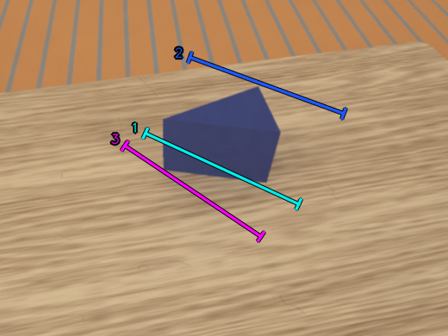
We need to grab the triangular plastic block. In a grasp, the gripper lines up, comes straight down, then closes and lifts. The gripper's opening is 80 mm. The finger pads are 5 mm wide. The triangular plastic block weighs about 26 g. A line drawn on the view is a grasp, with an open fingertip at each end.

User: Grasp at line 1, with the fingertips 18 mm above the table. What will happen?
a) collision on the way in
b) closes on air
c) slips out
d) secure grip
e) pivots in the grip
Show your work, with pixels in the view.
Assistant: Open fingertips: [145, 133] and [298, 204]
Way in: clear.
The fingers overlap it by 16 mm from their tips.
Width at the pads: 11 mm
Once gripped, the pads press on it about 20° from head-on.
Weight: about 26 g
Center of mass: [229, 138], 29 mm horizontally from the middle of where it's gripped
The pads can hold that.
Answer: d
